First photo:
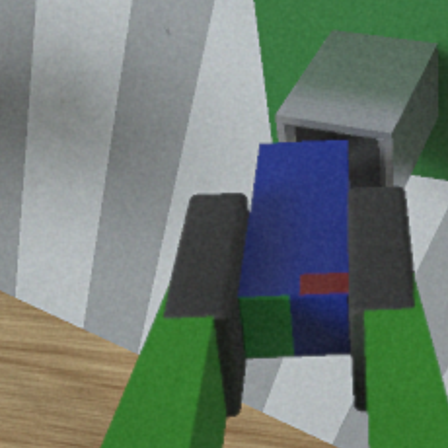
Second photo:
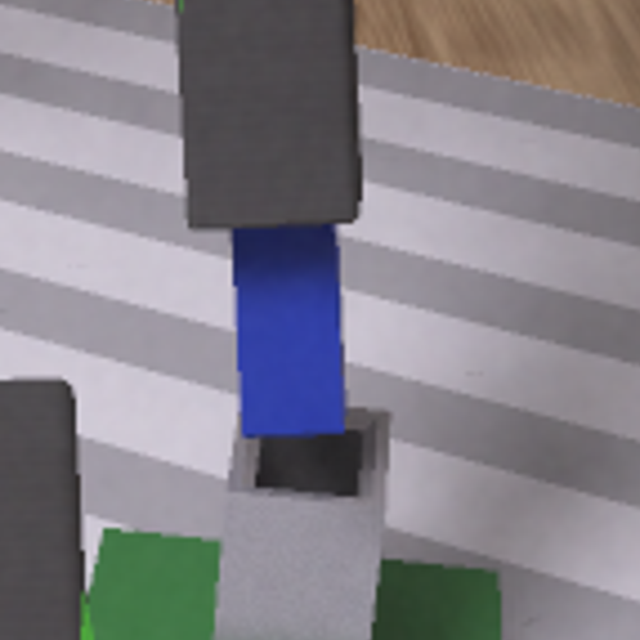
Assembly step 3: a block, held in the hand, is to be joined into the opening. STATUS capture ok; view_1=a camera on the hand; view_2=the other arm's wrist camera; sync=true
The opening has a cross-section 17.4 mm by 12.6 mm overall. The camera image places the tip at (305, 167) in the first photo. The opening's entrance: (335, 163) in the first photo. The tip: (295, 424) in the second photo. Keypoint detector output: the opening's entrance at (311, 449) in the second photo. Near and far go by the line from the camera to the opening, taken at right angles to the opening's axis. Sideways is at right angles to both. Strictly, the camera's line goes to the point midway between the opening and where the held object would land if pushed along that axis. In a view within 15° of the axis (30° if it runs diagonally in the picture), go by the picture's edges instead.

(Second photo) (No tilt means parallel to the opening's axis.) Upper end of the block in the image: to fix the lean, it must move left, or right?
right
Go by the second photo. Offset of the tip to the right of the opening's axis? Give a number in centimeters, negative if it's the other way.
-0.2
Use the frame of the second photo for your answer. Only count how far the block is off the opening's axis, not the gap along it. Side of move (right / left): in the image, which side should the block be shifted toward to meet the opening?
Right
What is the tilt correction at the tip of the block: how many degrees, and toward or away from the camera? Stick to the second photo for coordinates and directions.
20° away from the camera
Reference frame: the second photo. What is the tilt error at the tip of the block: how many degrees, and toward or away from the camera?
20° toward the camera
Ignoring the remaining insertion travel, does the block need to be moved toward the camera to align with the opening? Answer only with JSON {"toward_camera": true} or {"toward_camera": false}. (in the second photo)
{"toward_camera": false}
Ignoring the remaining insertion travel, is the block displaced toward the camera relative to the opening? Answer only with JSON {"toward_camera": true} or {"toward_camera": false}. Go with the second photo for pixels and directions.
{"toward_camera": true}
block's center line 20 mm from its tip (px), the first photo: (302, 223)
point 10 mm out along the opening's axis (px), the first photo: (318, 194)
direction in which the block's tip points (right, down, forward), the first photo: [-0.02, -0.50, 0.86]
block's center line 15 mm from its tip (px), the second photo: (289, 299)
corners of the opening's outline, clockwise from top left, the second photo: (264, 409), (365, 420), (360, 491), (254, 480)
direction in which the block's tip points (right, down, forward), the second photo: [0.06, 0.99, 0.14]
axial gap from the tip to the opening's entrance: 0.6 cm
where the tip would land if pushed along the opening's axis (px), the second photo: (291, 464)
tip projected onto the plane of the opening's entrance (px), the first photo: (315, 151)
